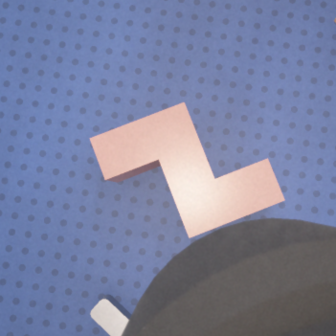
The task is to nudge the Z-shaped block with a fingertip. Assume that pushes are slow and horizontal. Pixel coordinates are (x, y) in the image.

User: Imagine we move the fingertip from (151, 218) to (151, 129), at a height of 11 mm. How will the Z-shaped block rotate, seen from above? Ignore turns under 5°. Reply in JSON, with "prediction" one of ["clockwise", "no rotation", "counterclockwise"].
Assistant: {"prediction": "clockwise"}
